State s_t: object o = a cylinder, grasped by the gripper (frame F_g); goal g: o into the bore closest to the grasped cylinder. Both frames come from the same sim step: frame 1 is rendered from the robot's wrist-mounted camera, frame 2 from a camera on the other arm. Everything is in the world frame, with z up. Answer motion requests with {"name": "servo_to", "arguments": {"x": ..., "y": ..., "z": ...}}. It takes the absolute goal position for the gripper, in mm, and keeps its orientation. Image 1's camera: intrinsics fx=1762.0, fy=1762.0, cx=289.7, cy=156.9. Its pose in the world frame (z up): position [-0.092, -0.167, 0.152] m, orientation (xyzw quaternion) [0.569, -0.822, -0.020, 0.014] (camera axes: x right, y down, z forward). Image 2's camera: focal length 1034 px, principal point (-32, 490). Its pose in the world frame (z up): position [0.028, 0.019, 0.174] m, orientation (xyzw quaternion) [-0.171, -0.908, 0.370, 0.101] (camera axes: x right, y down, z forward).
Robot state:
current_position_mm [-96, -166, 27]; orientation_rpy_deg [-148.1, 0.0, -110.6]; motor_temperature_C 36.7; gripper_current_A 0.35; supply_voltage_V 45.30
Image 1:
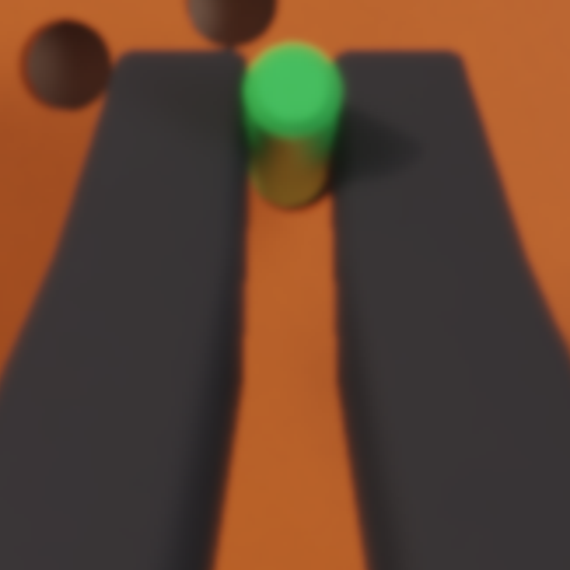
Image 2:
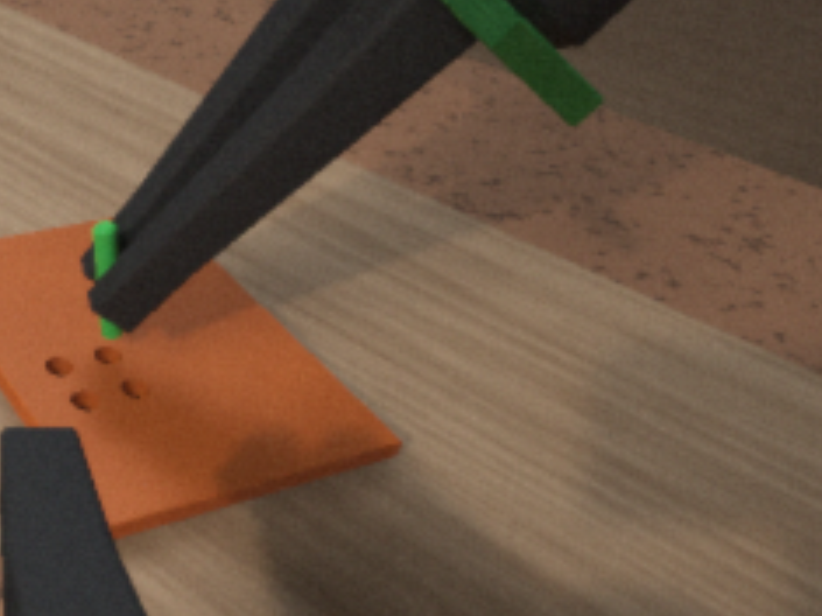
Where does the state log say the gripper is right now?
[-96, -166, 27]
